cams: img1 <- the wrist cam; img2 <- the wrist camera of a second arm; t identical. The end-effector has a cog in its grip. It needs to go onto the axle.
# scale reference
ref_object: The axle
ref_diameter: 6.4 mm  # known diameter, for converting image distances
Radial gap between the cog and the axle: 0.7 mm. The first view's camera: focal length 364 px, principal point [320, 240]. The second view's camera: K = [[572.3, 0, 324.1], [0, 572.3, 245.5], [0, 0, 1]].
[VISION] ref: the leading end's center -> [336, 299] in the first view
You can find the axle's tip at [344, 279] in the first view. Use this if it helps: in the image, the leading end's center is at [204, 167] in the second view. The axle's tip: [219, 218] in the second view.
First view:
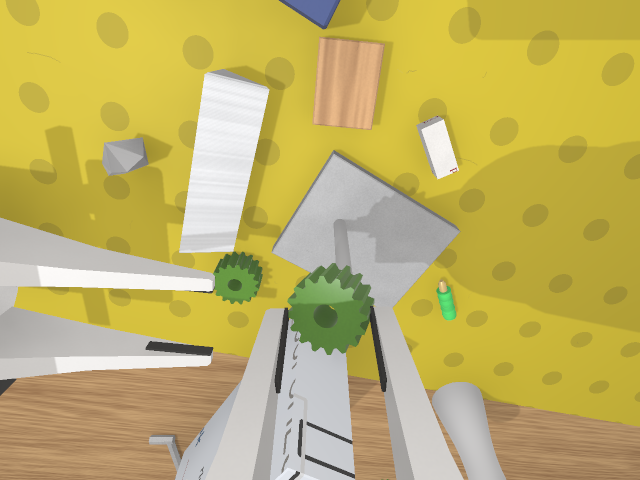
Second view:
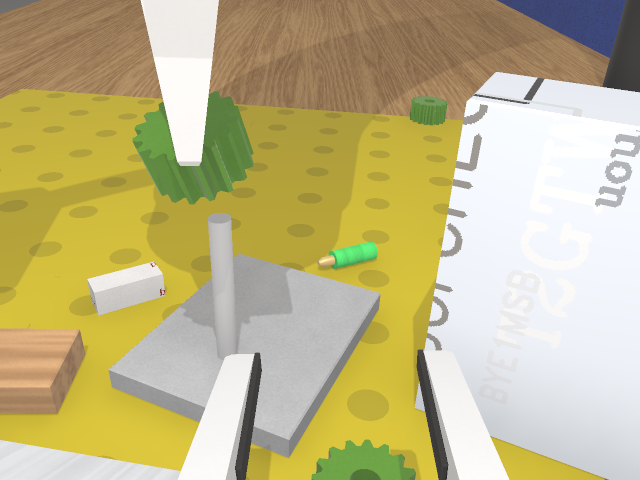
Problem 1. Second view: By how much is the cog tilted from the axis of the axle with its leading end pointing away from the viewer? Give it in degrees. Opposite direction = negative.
16.2
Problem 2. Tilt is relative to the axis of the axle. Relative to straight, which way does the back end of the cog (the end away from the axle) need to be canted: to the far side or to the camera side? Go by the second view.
Far side
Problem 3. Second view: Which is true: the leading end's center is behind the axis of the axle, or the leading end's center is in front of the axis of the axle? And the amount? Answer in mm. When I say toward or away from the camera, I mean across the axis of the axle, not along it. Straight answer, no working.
in front, 3.5 mm
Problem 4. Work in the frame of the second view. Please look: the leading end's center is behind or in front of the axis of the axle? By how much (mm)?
in front, 3.5 mm
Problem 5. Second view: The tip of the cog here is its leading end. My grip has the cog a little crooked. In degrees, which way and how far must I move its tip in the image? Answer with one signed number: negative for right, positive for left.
15.2°
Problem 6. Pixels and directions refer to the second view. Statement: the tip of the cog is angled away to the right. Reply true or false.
true
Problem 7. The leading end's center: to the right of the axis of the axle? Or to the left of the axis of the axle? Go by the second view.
left
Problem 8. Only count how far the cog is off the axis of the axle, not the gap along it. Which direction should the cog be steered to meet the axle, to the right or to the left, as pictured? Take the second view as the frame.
It should be steered to the right.
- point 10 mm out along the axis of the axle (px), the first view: [346, 294]
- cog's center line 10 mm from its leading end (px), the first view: [328, 311]
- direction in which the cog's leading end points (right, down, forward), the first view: [0.29, -0.22, 0.93]
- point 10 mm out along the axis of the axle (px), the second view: [217, 184]
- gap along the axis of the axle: 16.5 mm
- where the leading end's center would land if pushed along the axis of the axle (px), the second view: [208, 224]
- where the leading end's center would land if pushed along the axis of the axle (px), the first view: [335, 273]
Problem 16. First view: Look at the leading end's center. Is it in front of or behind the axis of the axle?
in front
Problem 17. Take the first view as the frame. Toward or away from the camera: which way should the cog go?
Away from the camera
